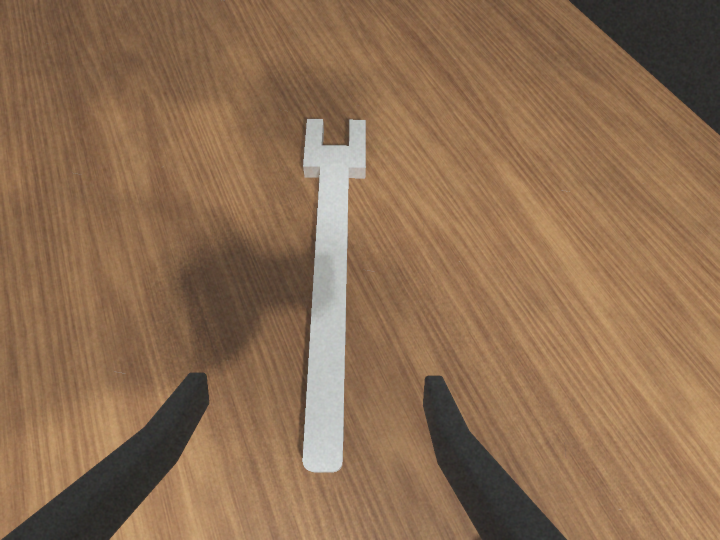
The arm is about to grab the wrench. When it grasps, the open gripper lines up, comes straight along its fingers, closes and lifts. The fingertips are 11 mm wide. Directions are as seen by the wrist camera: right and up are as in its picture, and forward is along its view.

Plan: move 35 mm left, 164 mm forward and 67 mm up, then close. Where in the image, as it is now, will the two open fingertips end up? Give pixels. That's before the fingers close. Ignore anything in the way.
(241, 222) and (335, 224)

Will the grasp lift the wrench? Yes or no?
No
